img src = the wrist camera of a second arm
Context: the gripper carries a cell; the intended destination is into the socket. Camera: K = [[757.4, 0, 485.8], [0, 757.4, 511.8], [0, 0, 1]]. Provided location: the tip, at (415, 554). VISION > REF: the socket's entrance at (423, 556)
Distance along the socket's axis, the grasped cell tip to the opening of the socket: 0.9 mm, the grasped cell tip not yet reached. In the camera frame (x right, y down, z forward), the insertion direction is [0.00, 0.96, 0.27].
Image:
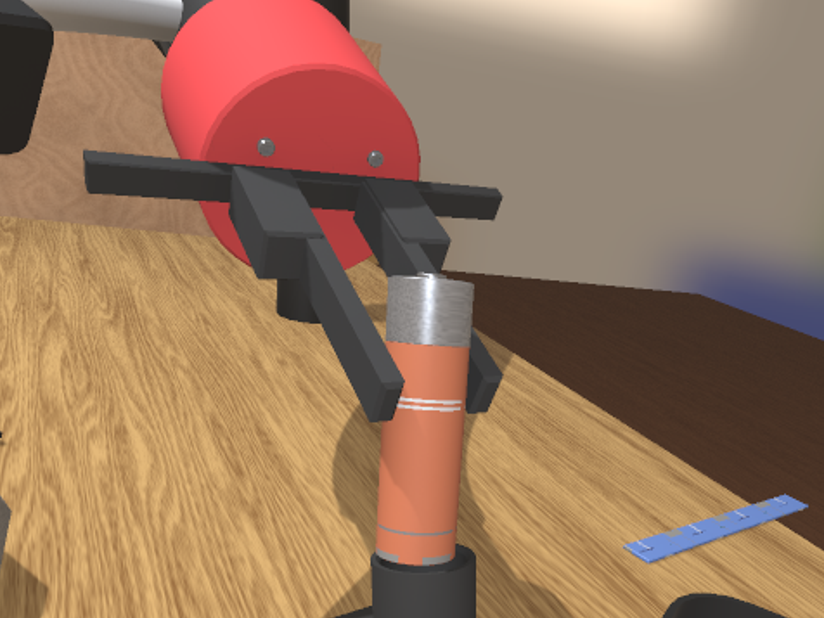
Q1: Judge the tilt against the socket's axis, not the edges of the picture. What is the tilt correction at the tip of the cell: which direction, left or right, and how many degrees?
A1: Right, 4°

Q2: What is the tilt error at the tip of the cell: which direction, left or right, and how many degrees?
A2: Left, 4°

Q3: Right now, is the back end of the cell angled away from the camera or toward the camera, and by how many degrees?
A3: Away from the camera, 2 degrees

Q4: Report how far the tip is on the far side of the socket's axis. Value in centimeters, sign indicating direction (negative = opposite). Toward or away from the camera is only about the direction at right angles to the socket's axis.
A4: -0.08

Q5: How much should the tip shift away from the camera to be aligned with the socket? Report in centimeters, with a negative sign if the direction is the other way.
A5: 0.08
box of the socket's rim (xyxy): [380, 542, 466, 571]
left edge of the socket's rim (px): (380, 557)
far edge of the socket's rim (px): (422, 542)
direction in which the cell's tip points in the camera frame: [-0.08, 0.97, 0.23]
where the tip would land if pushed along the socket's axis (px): (415, 557)
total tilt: 5 degrees
